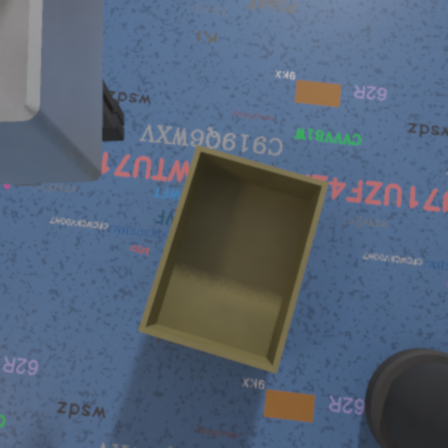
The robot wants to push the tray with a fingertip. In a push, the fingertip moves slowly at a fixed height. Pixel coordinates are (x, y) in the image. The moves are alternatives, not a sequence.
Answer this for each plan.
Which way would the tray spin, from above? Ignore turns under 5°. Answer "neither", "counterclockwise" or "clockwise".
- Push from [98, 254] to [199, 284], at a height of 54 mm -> counterclockwise
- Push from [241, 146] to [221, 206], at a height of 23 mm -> counterclockwise
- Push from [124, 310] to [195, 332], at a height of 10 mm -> counterclockwise
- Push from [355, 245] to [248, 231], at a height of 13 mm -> counterclockwise
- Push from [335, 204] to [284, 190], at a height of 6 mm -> counterclockwise
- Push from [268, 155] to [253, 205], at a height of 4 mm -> neither
